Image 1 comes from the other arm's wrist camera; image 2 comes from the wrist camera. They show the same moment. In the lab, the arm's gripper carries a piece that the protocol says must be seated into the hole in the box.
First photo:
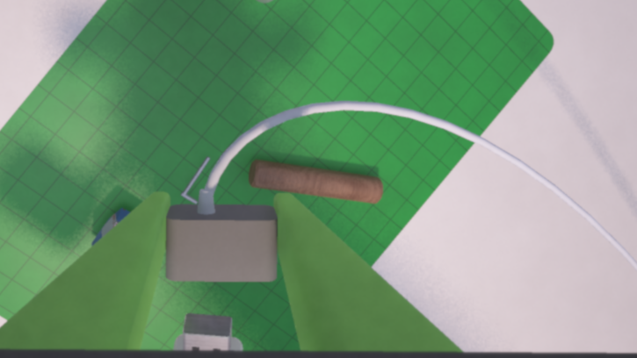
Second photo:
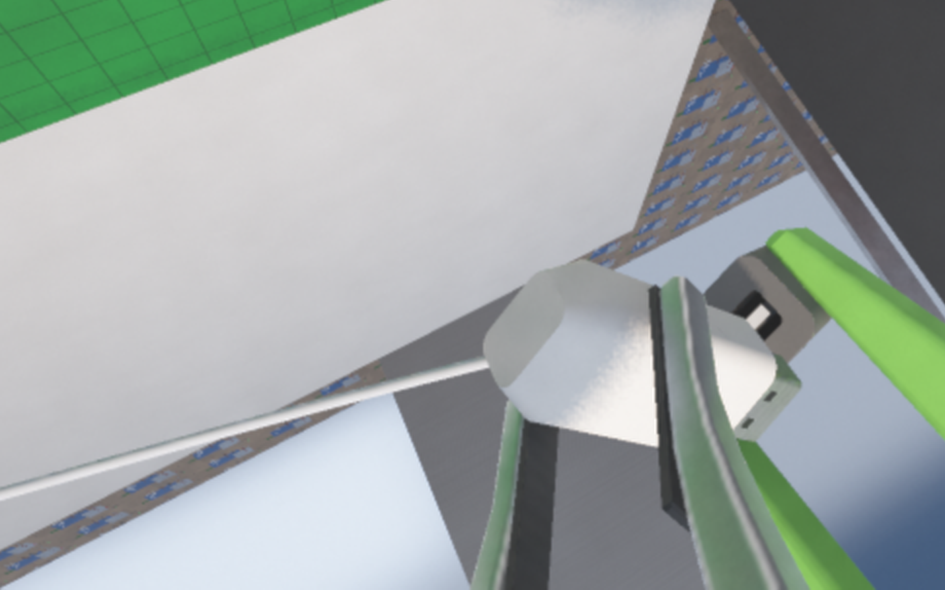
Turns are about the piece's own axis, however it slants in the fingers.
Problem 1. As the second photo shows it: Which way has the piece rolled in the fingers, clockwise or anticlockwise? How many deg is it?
13 degrees anticlockwise

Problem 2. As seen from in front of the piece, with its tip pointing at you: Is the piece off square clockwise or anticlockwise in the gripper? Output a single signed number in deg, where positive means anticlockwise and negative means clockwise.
-13

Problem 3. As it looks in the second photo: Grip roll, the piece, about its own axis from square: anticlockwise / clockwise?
Anticlockwise

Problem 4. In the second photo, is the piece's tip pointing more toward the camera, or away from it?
Away
